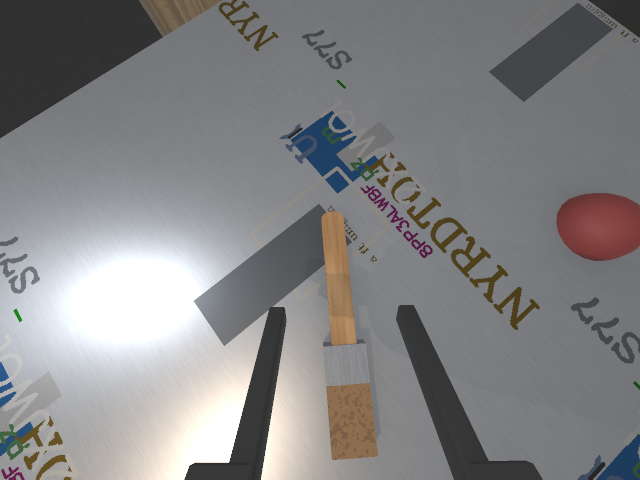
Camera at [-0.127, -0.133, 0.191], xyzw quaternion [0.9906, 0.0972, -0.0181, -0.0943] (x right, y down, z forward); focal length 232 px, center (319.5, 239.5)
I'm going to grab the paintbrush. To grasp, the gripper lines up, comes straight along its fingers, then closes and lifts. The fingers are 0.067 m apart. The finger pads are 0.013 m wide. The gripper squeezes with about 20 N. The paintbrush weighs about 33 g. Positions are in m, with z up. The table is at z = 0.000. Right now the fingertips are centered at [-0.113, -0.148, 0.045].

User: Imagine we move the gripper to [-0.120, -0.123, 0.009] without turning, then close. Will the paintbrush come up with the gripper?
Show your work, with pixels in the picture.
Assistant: Open fingertips: [291, 274] and [377, 273]
Their height above the table: 0.009 m
Way in: clear.
The fingers overlap it by 0.009 m from their tips.
Width at the pads: 0.018 m
Once gripped, the pads press on it about 5° from head-on.
Weight: about 33 g
Center of mass: [343, 335]
The pads can hold that.
Answer: Yes.

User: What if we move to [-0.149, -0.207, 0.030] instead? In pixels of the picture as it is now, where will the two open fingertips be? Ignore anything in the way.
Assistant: [213, 396] and [319, 395]

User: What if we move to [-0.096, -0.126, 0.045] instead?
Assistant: [320, 283] and [429, 281]

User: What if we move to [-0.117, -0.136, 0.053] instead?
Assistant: [281, 294] and [397, 293]
